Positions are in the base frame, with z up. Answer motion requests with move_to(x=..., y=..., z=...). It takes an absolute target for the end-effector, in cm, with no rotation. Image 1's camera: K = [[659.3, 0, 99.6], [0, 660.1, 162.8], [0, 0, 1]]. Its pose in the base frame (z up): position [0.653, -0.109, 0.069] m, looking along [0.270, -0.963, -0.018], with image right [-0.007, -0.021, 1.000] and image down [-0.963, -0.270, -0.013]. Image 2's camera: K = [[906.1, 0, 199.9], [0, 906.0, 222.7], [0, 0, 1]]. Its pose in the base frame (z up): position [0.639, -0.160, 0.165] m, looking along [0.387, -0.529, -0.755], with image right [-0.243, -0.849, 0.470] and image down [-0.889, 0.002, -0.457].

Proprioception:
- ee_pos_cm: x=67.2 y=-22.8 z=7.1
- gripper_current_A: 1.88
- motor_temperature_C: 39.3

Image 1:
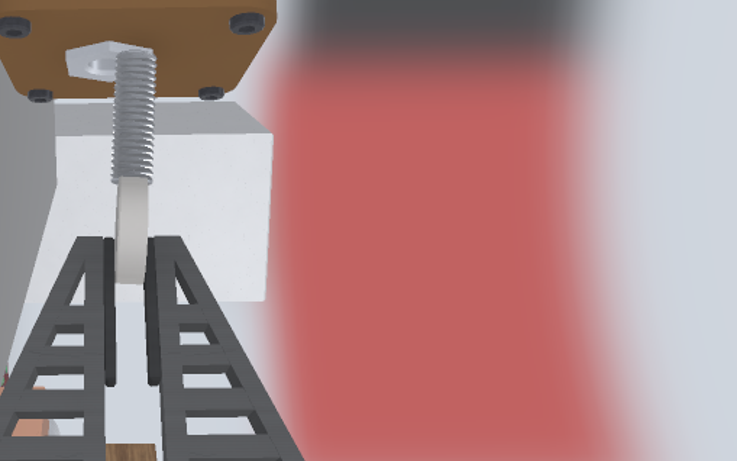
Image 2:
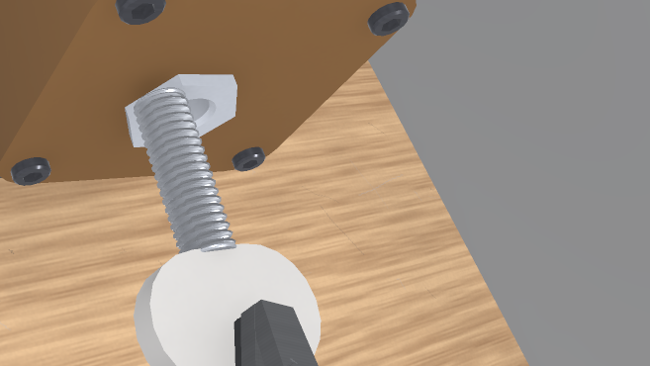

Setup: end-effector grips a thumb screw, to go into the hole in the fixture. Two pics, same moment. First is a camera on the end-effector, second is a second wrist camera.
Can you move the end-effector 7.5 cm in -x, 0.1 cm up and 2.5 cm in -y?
move_to(x=59.7, y=-25.3, z=7.2)
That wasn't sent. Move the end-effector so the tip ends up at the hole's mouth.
move_to(x=67.3, y=-23.5, z=6.6)
